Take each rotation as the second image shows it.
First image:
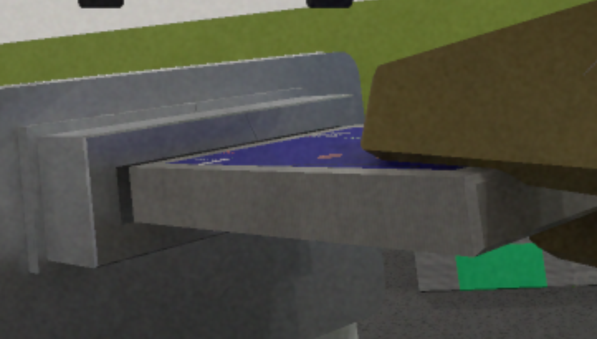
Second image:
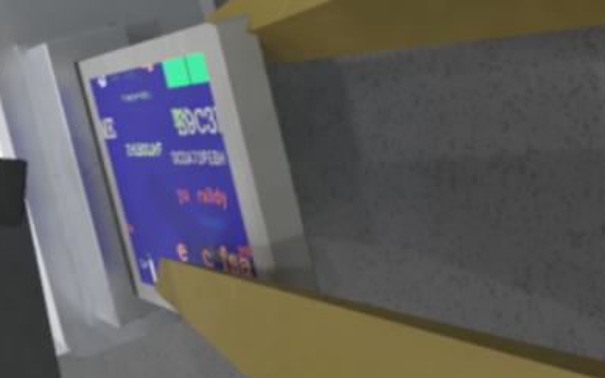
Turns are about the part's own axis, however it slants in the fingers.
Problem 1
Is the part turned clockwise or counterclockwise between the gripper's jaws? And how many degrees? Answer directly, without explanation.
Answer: 27 deg counterclockwise

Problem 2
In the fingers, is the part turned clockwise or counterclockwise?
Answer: Counterclockwise

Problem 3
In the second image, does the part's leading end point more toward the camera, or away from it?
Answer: Away
